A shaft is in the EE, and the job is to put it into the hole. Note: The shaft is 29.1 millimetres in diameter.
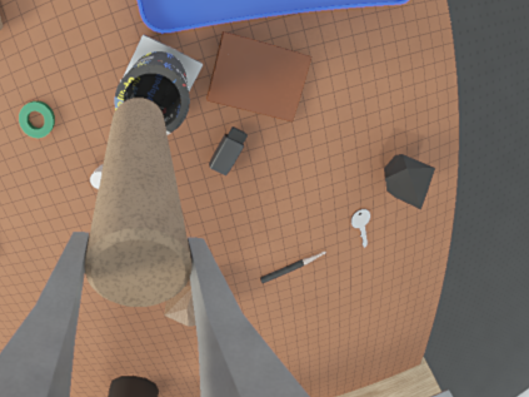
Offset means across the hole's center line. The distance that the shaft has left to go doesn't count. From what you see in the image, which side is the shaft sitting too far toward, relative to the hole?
The left

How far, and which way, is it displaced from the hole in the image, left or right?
3.9 mm left

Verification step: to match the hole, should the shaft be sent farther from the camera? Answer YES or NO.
NO

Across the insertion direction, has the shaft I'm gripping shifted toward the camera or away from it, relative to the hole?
It has shifted away from the camera.

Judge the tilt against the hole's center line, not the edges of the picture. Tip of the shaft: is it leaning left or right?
Left.

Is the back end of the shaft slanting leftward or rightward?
It slants rightward.

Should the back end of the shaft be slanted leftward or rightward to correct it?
It should be slanted leftward.
